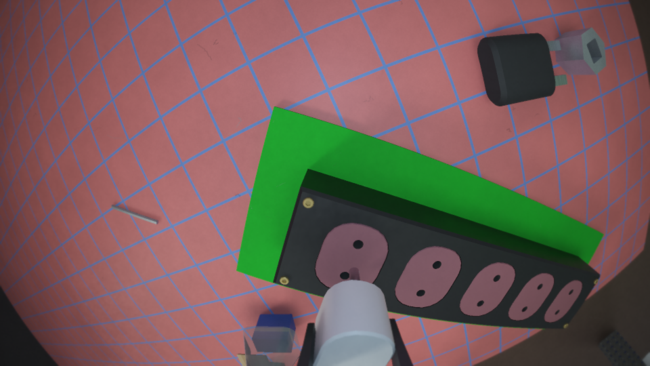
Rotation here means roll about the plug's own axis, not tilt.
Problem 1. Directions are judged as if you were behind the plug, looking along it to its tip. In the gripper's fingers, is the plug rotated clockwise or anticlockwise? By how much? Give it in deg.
Clockwise, 19.1°
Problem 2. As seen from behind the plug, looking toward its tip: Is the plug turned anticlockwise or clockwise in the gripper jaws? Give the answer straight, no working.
Clockwise
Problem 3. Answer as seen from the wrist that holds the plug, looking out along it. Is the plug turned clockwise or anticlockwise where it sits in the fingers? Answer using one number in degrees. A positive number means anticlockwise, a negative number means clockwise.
-19.1
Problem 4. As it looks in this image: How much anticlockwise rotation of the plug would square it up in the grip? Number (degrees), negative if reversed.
19.1
